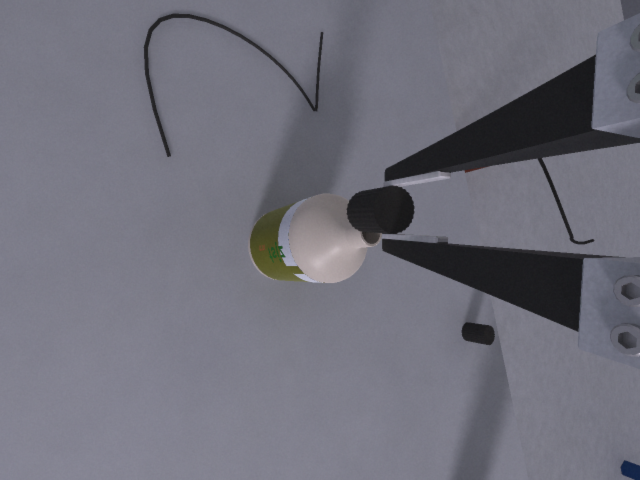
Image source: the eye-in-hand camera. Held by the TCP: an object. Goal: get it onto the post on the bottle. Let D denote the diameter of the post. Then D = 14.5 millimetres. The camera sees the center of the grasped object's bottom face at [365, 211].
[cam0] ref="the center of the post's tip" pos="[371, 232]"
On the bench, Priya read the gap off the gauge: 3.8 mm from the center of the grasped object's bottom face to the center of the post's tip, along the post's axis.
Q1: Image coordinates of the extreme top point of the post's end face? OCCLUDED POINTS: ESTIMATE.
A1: [368, 217]
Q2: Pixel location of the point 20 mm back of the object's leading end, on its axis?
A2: [388, 210]
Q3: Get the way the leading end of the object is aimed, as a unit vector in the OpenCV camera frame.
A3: [-0.36, -0.05, 0.93]
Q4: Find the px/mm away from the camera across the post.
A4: 1.5
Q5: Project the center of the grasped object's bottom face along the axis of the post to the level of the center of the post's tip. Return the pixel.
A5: [360, 212]
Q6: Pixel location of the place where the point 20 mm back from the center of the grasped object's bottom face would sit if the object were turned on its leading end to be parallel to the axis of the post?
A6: [395, 204]
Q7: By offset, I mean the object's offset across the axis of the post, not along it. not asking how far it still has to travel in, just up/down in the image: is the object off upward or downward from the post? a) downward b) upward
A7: b
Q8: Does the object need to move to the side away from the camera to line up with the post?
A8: Yes
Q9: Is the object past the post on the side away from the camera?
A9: No
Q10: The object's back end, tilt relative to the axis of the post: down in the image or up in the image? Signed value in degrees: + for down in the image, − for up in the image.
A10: 5
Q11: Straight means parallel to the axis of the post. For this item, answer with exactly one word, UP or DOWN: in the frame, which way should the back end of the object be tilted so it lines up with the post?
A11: UP
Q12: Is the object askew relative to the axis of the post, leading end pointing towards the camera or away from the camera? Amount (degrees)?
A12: away, 13 deg
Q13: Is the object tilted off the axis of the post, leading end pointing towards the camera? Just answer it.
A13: no
